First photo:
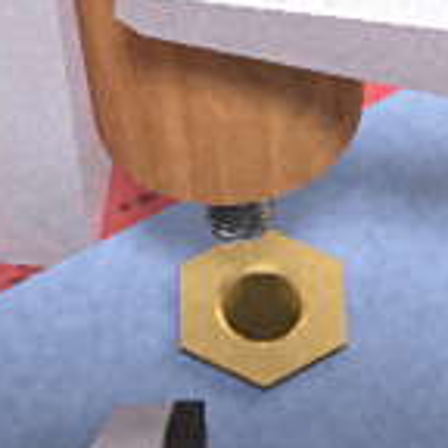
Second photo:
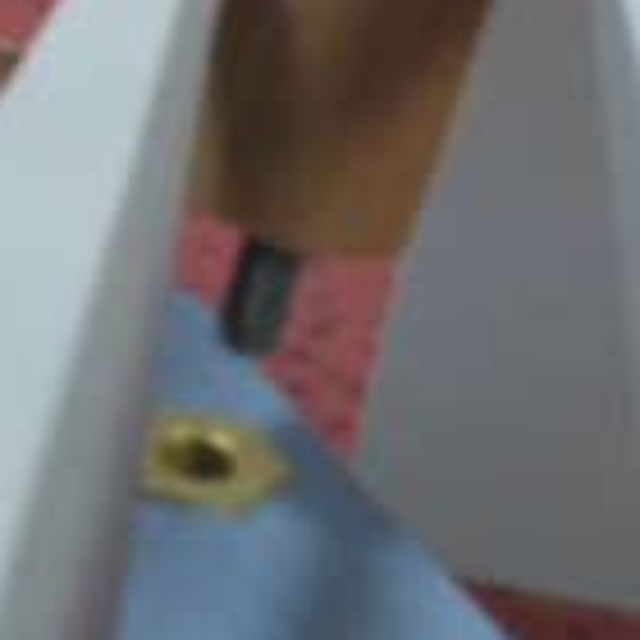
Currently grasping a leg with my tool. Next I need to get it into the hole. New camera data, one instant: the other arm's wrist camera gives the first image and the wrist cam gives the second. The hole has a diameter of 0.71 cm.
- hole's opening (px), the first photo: [262, 303]
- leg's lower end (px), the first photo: [239, 217]
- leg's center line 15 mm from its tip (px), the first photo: [227, 93]
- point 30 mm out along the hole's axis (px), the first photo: [260, 95]
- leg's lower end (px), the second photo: [241, 343]
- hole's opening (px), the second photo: [198, 454]
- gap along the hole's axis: 10.8 mm
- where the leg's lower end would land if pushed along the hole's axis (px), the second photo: [220, 447]
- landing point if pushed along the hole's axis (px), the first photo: [241, 285]
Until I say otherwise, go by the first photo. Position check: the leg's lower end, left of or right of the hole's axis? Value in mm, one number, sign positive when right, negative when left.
-1.8
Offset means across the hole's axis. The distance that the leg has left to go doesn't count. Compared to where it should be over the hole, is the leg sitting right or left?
left
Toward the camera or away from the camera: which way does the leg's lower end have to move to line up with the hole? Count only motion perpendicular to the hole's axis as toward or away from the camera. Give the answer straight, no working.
toward
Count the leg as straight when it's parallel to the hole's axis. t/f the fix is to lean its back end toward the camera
true
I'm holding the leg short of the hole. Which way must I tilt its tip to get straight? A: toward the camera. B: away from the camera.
B
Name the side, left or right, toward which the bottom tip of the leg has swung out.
right
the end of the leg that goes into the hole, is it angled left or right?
right
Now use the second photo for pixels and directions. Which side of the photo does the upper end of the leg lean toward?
The right.
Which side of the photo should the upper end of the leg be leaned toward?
The left.
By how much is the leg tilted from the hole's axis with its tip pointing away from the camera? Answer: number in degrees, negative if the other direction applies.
-3
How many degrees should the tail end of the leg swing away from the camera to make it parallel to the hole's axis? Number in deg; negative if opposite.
-3
